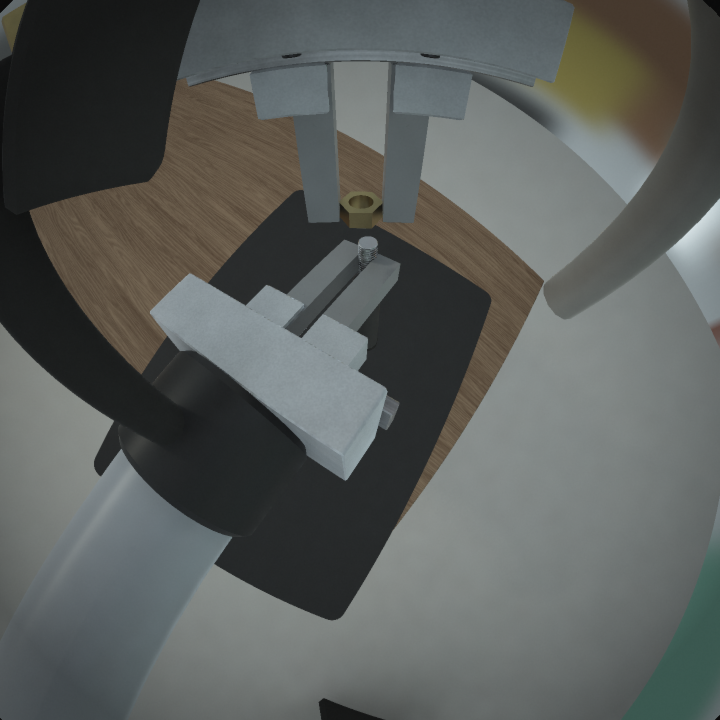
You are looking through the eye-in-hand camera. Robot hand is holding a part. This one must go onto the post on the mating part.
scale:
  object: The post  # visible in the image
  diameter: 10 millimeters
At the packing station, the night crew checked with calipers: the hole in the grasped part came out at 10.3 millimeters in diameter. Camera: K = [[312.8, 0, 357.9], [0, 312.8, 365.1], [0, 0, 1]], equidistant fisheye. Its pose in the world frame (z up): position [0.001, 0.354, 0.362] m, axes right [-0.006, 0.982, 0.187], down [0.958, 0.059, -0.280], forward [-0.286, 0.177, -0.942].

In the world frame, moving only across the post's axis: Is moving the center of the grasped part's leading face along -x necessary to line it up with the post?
Yes

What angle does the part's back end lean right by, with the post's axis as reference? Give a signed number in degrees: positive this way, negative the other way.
0

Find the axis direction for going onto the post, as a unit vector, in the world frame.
[0.15, 0.19, -0.97]

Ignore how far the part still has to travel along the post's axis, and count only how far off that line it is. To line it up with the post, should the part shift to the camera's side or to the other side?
the other side

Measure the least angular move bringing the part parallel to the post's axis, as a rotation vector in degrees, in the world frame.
[0, 0, 0]

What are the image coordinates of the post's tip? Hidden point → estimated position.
(367, 242)

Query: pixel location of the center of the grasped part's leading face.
(361, 217)

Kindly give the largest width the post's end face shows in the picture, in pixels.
19

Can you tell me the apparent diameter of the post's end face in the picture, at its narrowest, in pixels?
13

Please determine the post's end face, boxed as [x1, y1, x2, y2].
[358, 235, 377, 248]

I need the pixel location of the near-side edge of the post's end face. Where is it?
(367, 248)

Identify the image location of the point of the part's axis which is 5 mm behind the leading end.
(361, 208)

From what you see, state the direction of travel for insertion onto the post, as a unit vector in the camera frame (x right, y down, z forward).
[0.01, 0.43, 0.90]

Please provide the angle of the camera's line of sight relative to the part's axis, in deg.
52

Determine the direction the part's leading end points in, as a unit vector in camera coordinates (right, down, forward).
[0.01, 0.43, 0.90]

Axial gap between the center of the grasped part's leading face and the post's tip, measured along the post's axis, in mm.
19.7 mm

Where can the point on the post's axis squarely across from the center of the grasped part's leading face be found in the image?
(368, 210)

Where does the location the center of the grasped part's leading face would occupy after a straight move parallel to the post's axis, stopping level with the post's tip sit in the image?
(361, 249)

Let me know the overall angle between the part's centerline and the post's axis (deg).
0
